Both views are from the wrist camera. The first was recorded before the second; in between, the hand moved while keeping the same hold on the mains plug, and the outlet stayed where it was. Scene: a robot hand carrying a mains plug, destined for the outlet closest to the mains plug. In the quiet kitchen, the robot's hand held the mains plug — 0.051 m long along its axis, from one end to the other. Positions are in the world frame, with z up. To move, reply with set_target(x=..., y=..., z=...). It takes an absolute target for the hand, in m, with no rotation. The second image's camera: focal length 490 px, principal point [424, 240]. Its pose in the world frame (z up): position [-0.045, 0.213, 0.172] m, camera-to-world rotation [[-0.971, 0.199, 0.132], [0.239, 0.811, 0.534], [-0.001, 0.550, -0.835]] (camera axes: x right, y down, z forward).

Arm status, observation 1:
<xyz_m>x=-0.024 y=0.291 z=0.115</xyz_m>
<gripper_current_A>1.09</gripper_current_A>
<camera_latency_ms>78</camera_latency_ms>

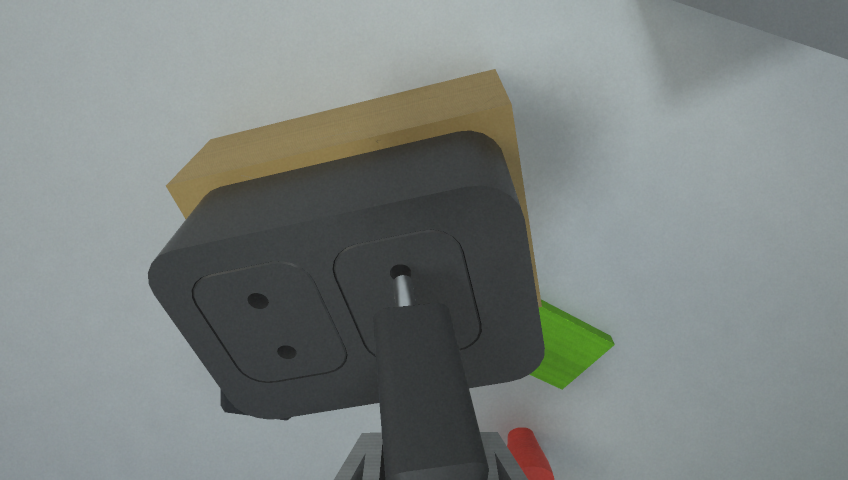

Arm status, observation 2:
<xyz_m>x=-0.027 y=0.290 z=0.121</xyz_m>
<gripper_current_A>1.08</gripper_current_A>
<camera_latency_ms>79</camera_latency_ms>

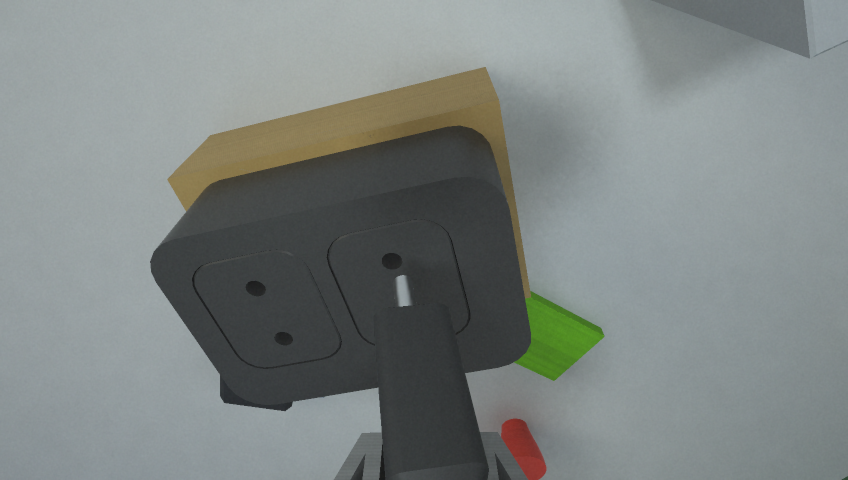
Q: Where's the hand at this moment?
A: x=-0.027 y=0.290 z=0.121
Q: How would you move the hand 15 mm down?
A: set_target(x=-0.027, y=0.290, z=0.106)
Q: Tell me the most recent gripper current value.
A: 1.08 A
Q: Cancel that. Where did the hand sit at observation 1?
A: x=-0.024 y=0.291 z=0.115
